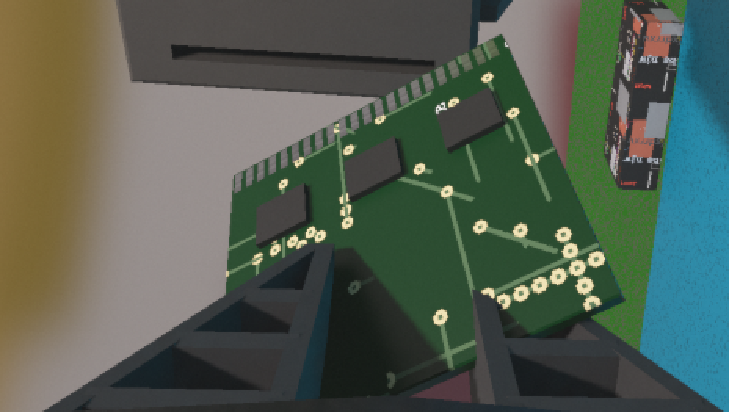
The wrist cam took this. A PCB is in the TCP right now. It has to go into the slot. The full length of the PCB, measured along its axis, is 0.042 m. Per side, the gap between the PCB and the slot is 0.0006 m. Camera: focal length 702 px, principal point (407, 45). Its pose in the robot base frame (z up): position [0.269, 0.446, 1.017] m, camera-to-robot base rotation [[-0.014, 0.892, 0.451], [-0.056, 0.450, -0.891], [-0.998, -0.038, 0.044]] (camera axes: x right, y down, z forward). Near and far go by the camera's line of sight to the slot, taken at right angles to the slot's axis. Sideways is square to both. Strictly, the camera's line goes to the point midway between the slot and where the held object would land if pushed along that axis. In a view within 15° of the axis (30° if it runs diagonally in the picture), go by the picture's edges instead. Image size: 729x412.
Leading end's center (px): (364, 110)
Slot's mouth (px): (301, 59)
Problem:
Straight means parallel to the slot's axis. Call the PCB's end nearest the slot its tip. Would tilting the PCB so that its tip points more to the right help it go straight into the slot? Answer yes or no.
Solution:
yes
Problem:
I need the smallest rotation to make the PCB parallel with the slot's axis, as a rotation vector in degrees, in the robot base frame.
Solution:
[14, 0, 9]
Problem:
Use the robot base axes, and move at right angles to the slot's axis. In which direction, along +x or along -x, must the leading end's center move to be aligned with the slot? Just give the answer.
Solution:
+x
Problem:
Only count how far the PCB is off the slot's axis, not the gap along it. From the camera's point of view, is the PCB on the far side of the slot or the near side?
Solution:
The near side
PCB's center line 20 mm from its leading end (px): (381, 216)
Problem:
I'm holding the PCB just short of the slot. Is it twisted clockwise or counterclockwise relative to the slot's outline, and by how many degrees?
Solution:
Counterclockwise, 30 degrees.
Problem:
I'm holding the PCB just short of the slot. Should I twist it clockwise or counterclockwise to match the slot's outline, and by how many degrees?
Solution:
Clockwise, 30 degrees.
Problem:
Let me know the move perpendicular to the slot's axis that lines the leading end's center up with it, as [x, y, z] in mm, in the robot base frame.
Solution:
[3.1, -0.6, 14.2]
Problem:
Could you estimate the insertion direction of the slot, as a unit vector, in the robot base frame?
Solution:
[0.00, -1.00, -0.04]
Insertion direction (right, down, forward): [0.10, -0.45, 0.89]
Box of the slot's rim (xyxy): [170, 44, 435, 75]
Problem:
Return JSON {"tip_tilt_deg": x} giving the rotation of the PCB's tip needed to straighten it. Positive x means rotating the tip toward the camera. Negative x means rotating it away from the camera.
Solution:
{"tip_tilt_deg": -3}
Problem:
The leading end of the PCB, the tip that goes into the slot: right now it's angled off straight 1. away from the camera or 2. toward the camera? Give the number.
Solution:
2
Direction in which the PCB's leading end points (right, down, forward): [-0.15, -0.58, 0.80]
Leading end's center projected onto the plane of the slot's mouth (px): (382, 48)
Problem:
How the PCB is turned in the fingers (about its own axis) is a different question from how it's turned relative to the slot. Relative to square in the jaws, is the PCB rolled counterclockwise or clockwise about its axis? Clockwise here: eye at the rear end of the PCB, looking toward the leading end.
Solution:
Counterclockwise
